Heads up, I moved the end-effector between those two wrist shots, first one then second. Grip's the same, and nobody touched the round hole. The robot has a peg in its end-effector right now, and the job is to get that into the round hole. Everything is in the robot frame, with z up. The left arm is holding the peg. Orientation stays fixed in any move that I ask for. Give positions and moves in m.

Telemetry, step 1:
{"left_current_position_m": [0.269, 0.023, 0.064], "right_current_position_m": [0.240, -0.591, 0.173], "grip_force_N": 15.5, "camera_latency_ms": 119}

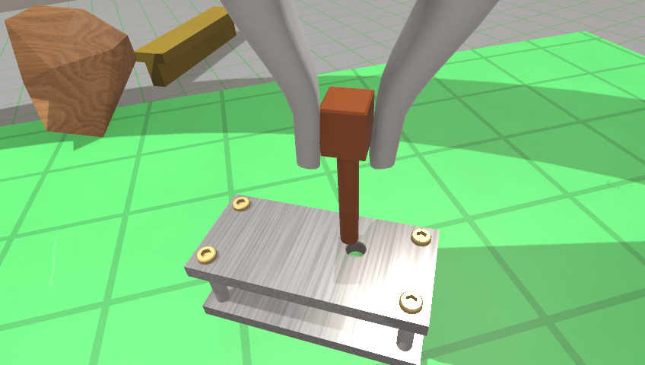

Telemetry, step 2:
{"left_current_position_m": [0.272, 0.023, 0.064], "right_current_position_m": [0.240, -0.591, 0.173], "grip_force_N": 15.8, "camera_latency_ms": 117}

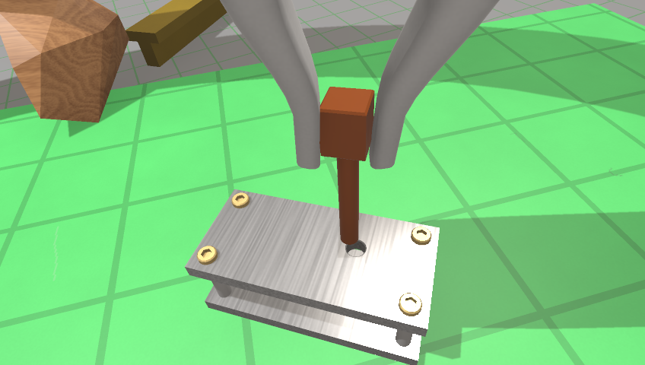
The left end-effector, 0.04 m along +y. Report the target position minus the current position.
[0.000, 0.040, 0.000]

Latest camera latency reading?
117 ms
